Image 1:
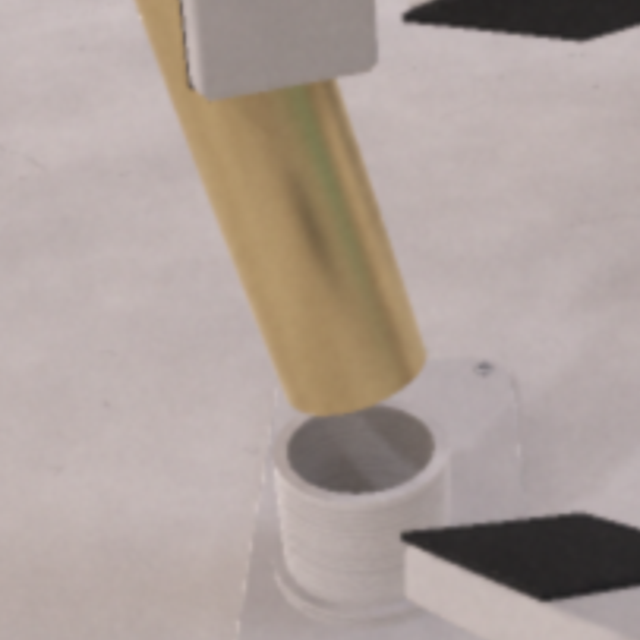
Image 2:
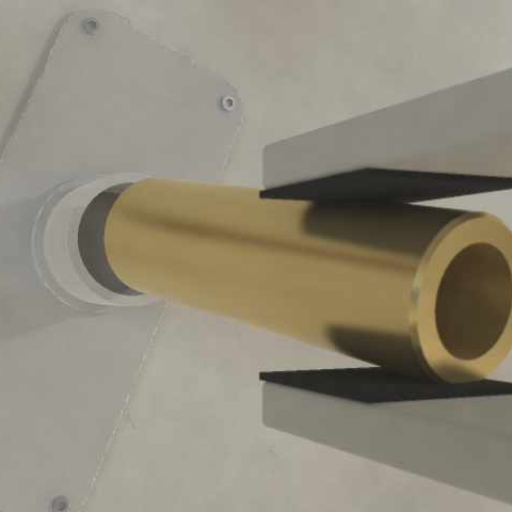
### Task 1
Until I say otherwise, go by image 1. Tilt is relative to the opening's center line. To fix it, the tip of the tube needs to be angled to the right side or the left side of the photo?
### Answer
It needs to be angled to the left side.
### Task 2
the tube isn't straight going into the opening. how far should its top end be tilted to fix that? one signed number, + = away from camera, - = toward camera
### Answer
-4.4°
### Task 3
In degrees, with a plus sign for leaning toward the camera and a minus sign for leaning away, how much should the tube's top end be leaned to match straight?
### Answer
+4.4°
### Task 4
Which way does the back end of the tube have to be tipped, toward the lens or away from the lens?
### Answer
Toward the lens
